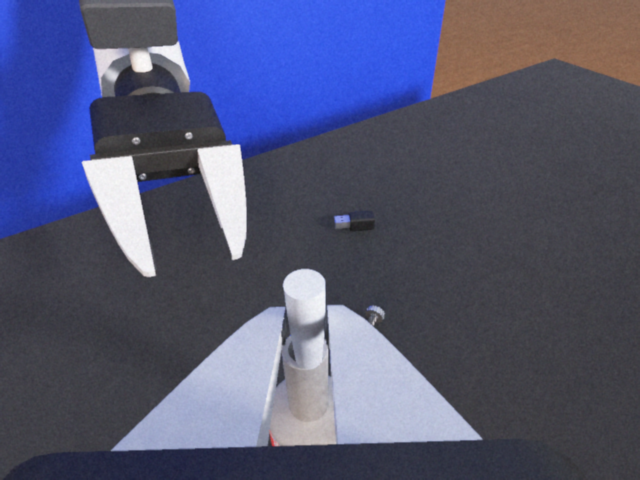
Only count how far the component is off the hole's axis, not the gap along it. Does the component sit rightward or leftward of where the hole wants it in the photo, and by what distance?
Rightward, 1.5 mm
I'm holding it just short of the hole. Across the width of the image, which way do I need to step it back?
To the left.
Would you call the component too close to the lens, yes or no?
Yes
